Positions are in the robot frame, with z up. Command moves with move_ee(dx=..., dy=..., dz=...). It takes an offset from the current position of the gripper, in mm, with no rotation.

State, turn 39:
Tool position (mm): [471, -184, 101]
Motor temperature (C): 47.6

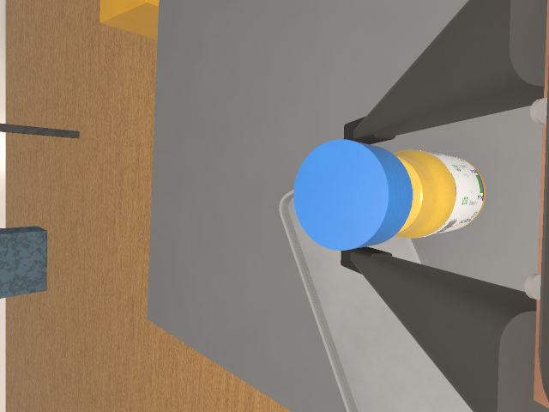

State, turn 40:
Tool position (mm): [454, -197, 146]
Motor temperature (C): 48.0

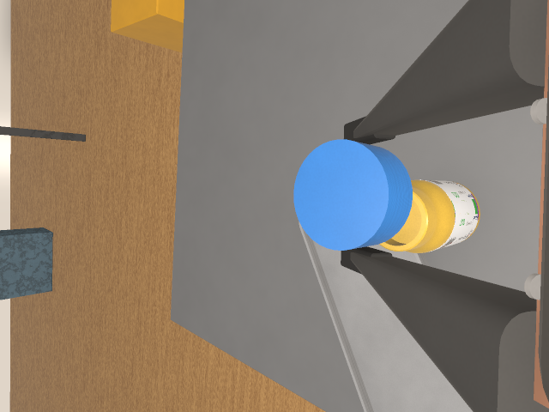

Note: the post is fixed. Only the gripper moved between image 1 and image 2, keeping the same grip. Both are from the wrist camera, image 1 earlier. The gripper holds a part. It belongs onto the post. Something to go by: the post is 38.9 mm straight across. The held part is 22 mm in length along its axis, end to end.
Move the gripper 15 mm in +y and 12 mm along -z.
move_ee(dx=0, dy=15, dz=-12)
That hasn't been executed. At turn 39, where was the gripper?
[471, -184, 101]
